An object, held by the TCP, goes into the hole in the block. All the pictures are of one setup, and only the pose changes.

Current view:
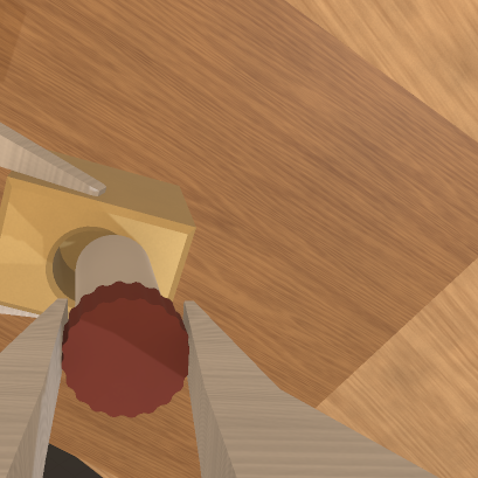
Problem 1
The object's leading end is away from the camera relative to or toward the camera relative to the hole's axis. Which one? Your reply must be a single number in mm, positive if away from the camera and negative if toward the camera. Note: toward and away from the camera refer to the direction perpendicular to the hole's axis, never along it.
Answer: -1

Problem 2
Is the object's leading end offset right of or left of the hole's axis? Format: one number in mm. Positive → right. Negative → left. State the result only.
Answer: +7
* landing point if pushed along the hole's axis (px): (113, 269)

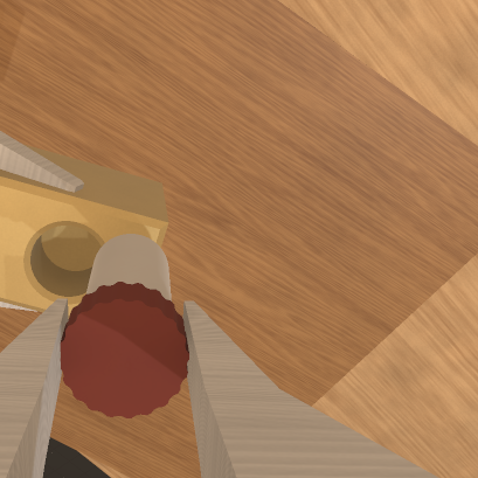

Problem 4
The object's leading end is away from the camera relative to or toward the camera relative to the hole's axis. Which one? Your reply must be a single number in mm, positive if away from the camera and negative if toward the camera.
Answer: -5

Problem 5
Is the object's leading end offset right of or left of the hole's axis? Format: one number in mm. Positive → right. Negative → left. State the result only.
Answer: +21
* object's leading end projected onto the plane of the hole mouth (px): (131, 260)

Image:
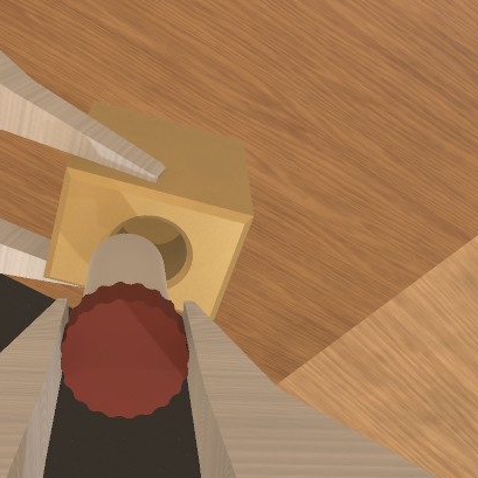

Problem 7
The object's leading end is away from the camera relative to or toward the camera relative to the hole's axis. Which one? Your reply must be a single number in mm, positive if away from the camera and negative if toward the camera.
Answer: +1

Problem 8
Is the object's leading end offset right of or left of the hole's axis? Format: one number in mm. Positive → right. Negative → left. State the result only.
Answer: -6
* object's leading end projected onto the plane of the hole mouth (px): (129, 254)

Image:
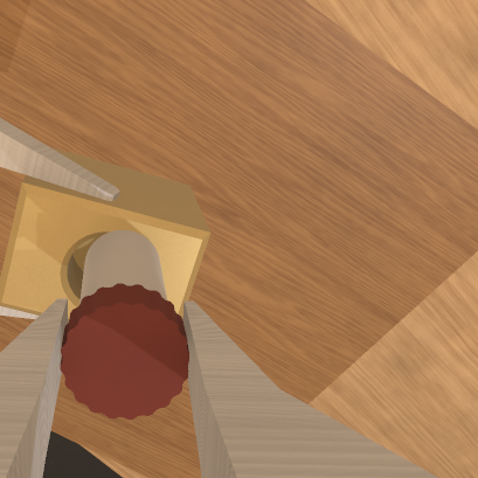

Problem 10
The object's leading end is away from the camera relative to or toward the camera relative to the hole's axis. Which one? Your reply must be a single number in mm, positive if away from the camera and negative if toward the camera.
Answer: -4

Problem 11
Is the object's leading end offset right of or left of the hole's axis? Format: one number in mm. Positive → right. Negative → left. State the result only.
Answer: +5
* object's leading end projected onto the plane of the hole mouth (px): (122, 265)

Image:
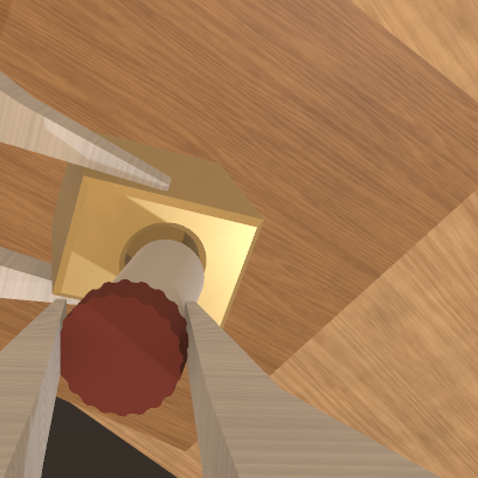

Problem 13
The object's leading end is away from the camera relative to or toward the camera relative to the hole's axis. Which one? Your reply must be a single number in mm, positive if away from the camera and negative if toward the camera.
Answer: 0

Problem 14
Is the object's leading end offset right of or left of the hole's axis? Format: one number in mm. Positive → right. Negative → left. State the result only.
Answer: 0
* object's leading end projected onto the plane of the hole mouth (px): (162, 264)

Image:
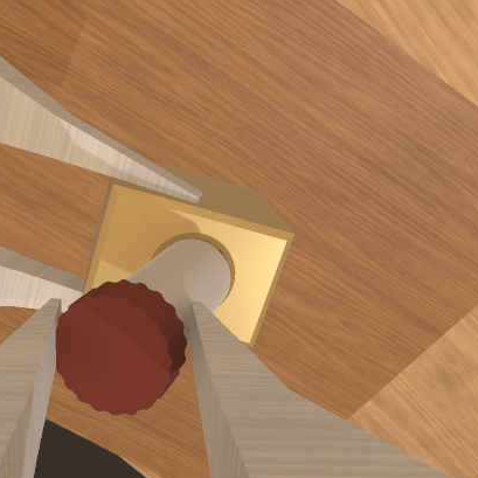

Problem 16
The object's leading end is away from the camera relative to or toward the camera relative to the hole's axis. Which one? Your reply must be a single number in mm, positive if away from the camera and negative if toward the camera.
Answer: -3

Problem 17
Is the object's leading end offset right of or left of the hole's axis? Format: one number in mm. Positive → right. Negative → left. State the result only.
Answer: +1
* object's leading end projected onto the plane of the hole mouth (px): (191, 266)

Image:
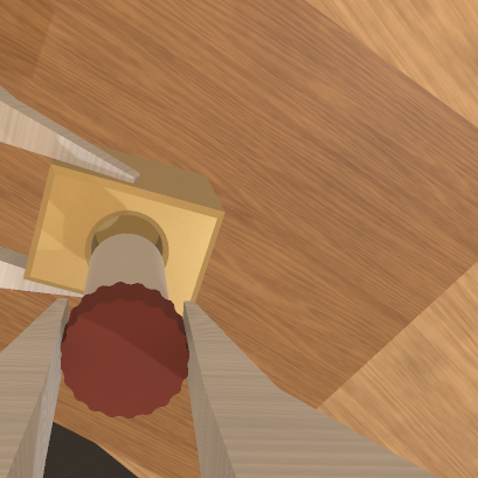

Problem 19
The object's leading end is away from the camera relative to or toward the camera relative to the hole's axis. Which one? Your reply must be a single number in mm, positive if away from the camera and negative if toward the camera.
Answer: 0

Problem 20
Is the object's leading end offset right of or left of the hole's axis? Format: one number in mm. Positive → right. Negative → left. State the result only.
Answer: 0
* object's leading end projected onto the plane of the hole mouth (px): (126, 251)

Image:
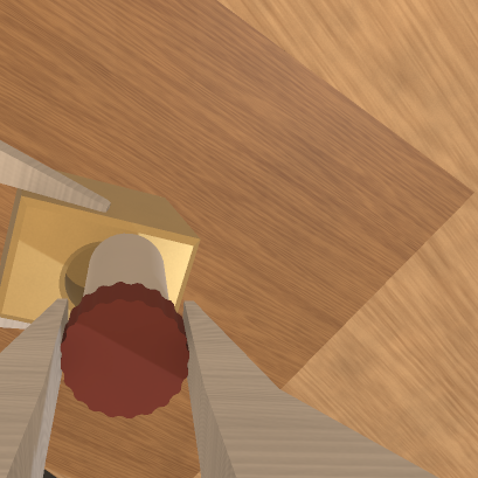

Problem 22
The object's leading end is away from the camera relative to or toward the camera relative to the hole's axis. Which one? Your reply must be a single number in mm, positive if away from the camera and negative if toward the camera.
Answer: -5

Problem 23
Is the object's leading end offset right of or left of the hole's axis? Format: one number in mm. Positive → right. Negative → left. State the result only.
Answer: +9
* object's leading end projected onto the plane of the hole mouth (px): (122, 260)
